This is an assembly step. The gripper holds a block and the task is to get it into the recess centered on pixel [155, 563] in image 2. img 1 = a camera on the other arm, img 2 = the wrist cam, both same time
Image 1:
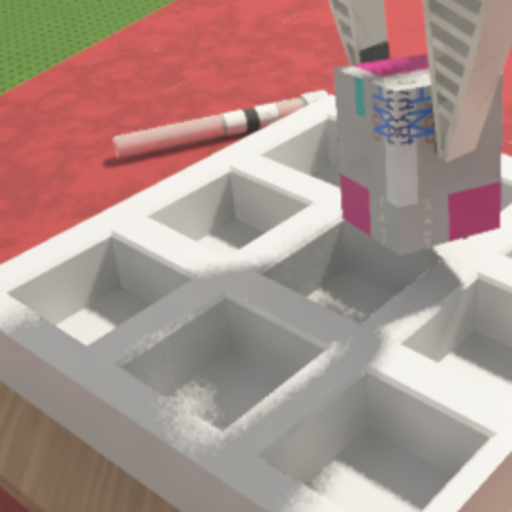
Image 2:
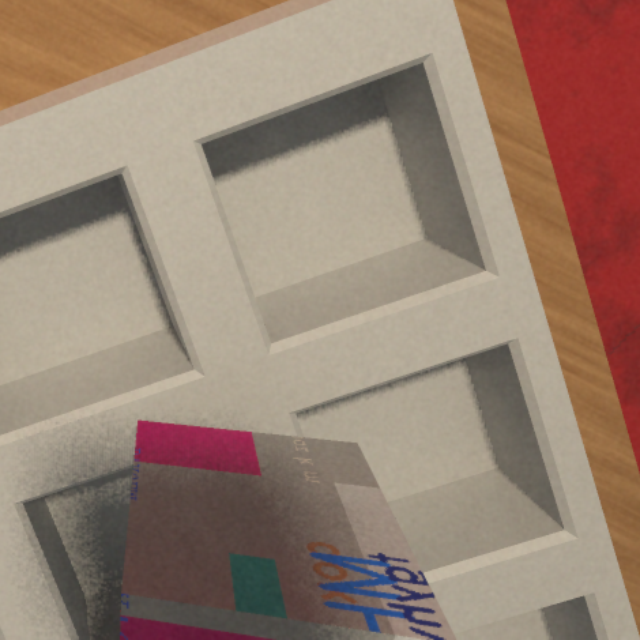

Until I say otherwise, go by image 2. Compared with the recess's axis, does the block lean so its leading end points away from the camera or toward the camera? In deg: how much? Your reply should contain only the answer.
Away, 7.3 degrees
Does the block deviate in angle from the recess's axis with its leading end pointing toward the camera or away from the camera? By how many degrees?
Away, 7.3 degrees
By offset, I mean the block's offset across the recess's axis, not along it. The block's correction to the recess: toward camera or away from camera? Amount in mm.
Away from camera, 14 mm.
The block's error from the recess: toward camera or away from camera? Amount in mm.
Toward camera, 14 mm.
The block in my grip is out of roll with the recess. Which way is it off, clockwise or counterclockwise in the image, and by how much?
Clockwise, by 21.3°.
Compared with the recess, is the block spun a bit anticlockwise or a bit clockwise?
clockwise
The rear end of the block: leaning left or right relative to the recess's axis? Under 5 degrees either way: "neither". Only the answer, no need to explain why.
Left
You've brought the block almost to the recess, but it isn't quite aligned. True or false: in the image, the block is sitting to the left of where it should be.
False
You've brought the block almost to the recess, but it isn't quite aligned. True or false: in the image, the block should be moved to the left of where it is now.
True
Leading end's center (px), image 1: (419, 223)
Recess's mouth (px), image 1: (350, 264)
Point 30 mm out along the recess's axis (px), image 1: (348, 183)
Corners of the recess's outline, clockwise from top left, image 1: (260, 271), (343, 216), (438, 257), (359, 320)
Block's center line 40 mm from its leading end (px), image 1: (416, 97)
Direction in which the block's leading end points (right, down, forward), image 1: [0.03, 0.92, 0.39]
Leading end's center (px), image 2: (240, 530)
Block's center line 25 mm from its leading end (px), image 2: (254, 628)
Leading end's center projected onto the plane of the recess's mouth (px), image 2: (218, 478)
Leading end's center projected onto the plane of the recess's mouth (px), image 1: (418, 264)
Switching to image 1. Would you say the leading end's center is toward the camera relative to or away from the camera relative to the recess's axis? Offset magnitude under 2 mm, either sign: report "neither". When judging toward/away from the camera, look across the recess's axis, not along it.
neither
